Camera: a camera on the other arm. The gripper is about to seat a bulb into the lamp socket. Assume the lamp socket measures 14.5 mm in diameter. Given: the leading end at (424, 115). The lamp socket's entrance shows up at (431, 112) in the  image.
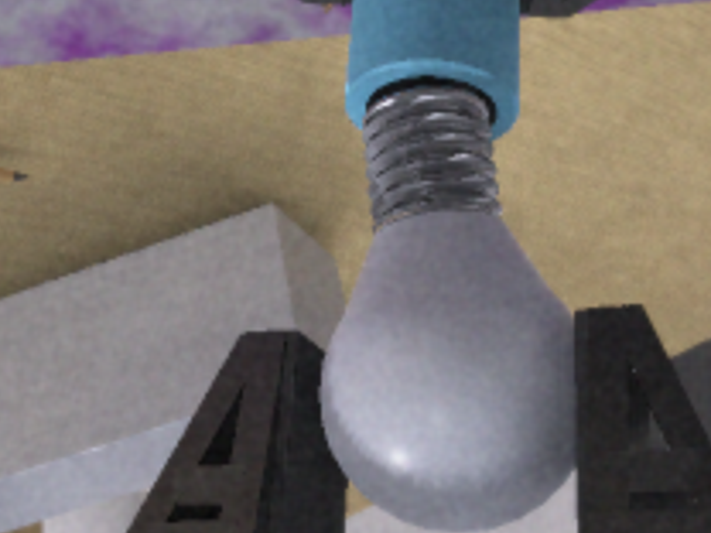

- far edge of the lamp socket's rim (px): (430, 145)
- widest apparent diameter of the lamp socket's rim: 132 px
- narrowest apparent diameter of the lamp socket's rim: 69 px
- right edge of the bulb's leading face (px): (485, 110)
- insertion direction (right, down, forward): [0.02, -0.92, 0.38]
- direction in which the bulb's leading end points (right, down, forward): [-0.13, -0.94, 0.31]
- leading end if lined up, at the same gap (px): (431, 125)
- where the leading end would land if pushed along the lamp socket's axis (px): (425, 102)

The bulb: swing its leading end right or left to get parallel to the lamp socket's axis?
right

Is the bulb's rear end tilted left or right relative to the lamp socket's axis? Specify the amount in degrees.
9° right

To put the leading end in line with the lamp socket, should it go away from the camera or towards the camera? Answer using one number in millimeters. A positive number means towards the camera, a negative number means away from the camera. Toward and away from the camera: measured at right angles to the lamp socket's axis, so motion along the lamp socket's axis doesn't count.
-2

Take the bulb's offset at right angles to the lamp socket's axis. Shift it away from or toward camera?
Away

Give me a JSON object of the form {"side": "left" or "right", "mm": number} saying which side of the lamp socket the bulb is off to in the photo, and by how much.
{"side": "left", "mm": 1}

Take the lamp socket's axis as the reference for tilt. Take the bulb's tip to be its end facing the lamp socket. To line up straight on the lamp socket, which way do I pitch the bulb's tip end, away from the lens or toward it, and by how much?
Away from the lens, 4°

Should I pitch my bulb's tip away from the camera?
Yes.
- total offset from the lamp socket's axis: 2 mm
